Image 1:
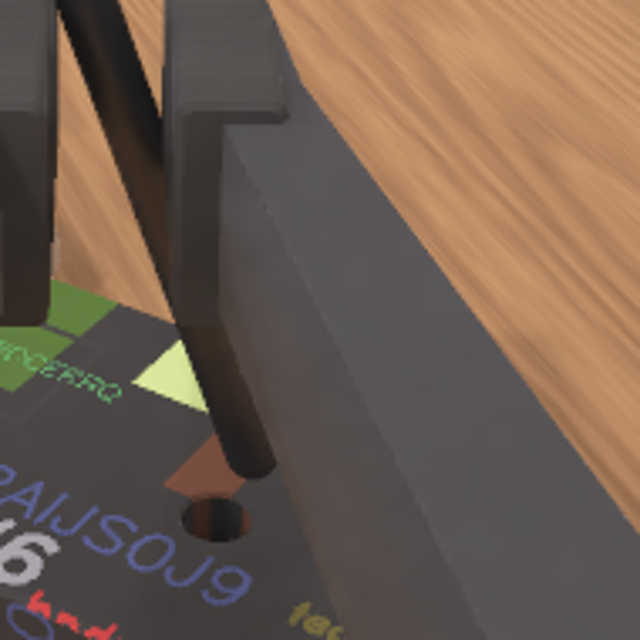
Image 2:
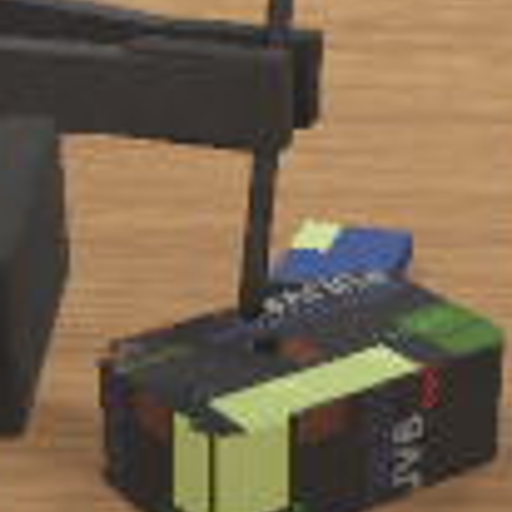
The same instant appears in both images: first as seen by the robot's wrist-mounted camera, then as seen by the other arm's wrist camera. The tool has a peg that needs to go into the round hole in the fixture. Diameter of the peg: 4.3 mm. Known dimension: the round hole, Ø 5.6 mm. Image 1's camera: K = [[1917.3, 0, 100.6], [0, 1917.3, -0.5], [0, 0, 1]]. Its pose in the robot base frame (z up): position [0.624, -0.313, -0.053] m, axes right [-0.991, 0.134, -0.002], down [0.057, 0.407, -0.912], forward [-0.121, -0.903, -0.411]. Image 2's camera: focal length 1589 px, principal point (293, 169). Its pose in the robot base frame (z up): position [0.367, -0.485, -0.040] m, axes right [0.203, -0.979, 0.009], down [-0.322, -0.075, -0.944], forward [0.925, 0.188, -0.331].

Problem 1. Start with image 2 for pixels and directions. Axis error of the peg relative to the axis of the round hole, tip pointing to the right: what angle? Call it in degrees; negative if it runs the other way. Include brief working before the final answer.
Tip at (249, 320)
30 mm back along its center line: (267, 135)
If it were straight, that would be at (249, 144)
The difference has a component of 18.1 px to the right
At about 6.31 px/mm, that's 18.1 / 6.31 = 2.9 mm
Its rear end leans asin(2.9 / 30) = 6° that way, so its tip points to the left
=> -6

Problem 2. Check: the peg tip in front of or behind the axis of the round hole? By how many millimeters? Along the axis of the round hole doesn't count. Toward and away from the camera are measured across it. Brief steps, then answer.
Image 2: tip at (249, 320), round hole at (265, 344)
Image 1: tip at (259, 472), round hole at (216, 516)
Let g be the gap along the axis, d the offset away from image 2's camera, and s the offset to the right in image 2
s ≈ -2.6 mm
In image 2 it looks 4.0 mm out along the axis: 0.9 g + 0.43 d = 4.0
In image 1 it looks 3.3 mm across the axis (right is positive): -0.91 d - 0.42 s = 3.3
Solving: g = 5.6 mm, d = -2.4 mm
=> In front, 2.4 mm

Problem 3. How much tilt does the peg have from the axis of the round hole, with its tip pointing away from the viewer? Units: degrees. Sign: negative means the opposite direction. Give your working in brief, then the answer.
If it were straight, the peg would be seen about 65° from end-on
It's seen about 83° from end-on
Its rear end leans 83 - 65 = 18° away from the viewer, so its tip points toward the viewer
=> -18

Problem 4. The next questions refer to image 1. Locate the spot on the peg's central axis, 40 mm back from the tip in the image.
(99, 35)

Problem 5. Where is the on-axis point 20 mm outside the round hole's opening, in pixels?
(222, 304)

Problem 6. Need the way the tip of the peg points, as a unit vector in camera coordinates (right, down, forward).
[0.31, 0.86, 0.40]

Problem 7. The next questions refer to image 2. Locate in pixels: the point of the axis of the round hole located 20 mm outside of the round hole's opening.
(265, 231)

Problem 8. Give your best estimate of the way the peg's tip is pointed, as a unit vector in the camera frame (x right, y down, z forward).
[-0.10, 0.99, 0.03]

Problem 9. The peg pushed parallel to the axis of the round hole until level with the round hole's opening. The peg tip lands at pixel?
(249, 351)

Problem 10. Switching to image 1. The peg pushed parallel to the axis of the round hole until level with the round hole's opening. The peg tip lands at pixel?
(257, 529)

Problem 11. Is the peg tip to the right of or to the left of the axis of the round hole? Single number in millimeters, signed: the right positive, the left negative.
3.3

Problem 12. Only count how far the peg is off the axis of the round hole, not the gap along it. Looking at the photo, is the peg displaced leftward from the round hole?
No
